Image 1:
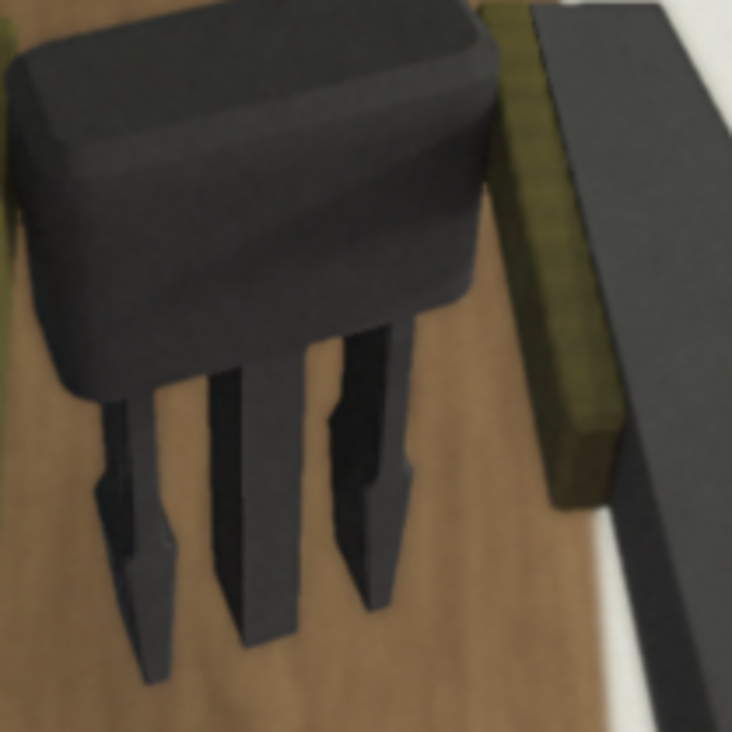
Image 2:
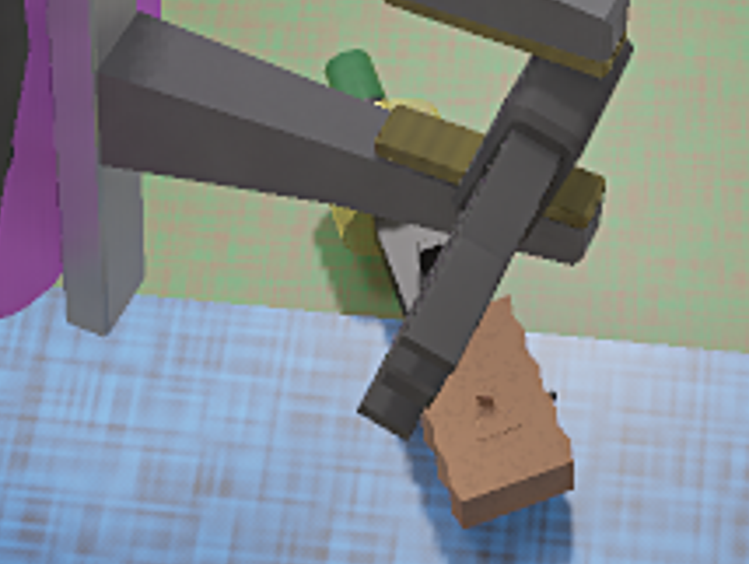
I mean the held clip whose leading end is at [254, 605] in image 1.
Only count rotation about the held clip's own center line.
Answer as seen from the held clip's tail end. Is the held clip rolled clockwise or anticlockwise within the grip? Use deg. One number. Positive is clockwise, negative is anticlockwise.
-16.9
